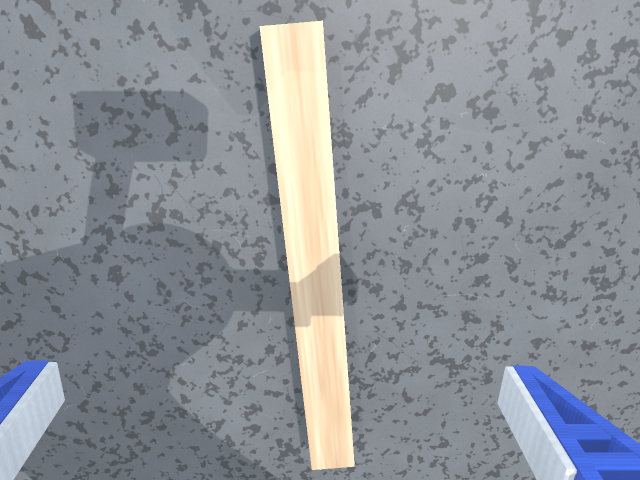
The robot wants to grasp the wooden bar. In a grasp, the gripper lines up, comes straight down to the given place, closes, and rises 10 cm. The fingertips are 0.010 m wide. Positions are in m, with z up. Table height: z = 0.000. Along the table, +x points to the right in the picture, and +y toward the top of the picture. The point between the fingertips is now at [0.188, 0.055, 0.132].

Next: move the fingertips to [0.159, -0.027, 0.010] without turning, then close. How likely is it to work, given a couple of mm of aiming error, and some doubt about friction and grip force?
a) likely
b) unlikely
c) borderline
b

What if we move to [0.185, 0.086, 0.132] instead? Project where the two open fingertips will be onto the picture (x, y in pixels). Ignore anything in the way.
[10, 241] and [508, 250]

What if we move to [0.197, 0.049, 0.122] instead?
[126, 371] and [520, 375]
